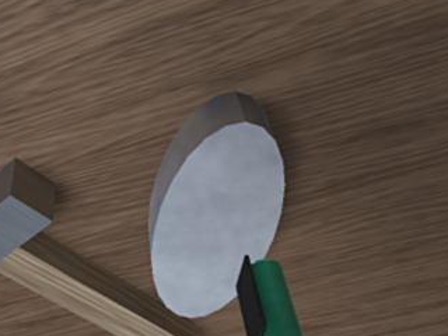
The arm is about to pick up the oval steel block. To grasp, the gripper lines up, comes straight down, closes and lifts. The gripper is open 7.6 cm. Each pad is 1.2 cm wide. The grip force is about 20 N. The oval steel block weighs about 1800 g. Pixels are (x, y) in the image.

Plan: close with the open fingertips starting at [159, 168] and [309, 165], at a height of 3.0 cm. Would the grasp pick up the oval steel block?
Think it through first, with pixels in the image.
Way in: clear.
Between the pads: nothing. They close 0.4 cm short of it.
Answer: No
